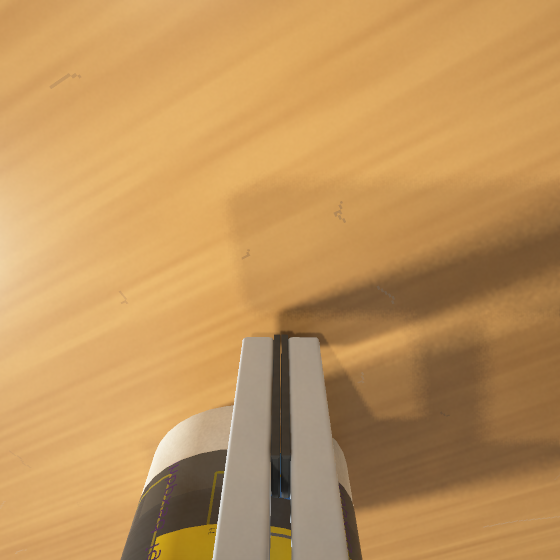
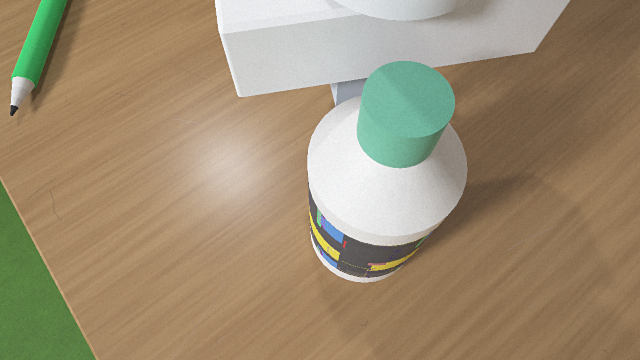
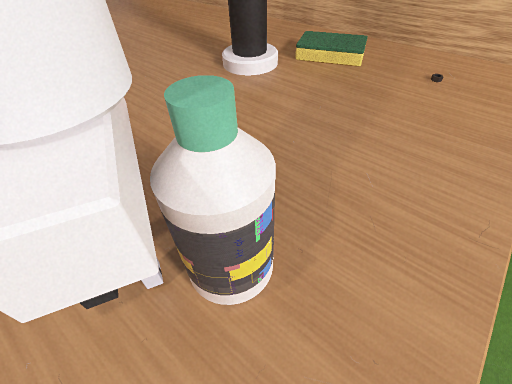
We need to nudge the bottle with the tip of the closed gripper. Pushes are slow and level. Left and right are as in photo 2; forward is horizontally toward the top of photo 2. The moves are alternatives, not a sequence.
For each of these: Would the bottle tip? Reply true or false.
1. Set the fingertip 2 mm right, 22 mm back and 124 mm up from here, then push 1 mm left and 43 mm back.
true
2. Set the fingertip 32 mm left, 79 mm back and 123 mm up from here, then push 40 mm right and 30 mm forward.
true
